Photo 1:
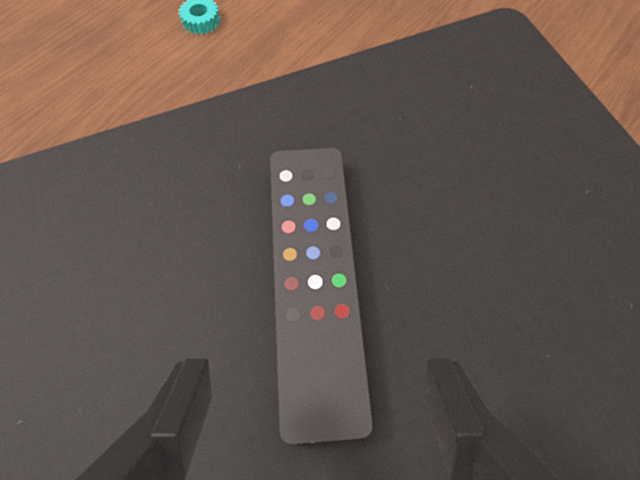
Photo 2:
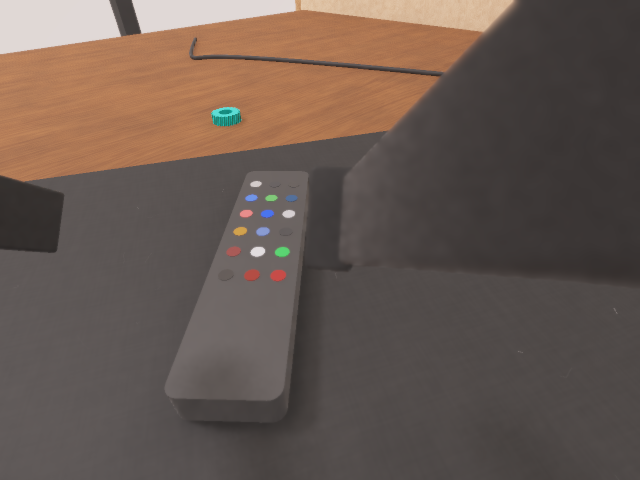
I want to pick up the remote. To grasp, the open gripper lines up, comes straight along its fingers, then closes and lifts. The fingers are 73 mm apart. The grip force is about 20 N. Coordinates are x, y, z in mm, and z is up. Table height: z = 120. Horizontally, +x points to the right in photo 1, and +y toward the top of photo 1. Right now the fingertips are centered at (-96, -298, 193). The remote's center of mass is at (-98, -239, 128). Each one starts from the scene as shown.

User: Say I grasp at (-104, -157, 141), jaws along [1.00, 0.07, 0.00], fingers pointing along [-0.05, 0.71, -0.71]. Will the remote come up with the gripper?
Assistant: No.

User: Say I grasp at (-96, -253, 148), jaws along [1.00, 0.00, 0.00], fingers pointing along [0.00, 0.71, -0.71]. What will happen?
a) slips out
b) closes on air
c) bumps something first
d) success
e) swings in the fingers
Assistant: b

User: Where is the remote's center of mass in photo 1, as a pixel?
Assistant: (314, 280)
